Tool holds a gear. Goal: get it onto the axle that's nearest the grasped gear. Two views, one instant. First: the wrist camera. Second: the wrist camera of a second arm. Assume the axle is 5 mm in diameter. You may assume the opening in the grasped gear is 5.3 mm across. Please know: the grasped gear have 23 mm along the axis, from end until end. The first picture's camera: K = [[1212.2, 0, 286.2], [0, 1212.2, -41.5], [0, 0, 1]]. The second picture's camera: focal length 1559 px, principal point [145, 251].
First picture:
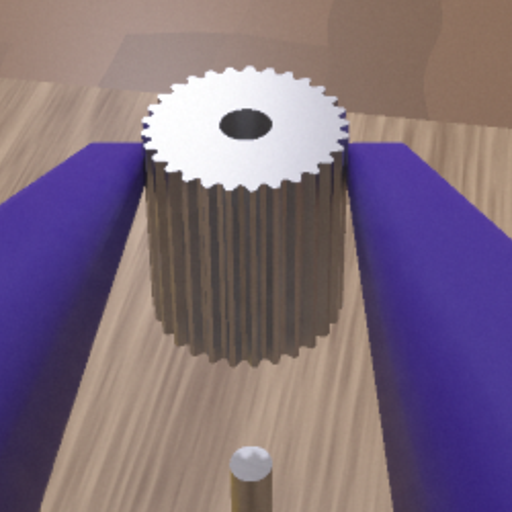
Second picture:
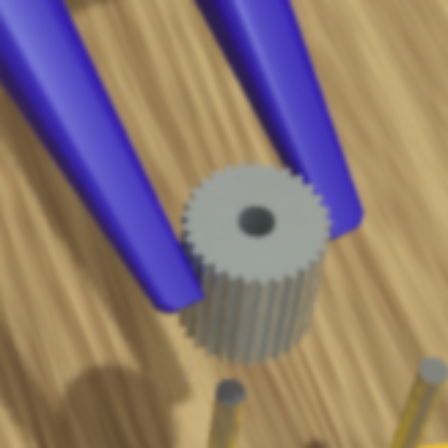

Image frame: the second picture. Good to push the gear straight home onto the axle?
Yes. It's lined up and straight, so guide it straight on.
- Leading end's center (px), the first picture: [248, 294]
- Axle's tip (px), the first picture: [251, 463]
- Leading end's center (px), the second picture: [243, 307]
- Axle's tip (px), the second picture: [230, 392]
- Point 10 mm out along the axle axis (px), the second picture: [235, 362]
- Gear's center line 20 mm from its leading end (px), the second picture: [254, 231]
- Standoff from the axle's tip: 26.7 mm
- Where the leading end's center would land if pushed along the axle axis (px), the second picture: [230, 392]
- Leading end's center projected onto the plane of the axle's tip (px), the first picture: [251, 463]
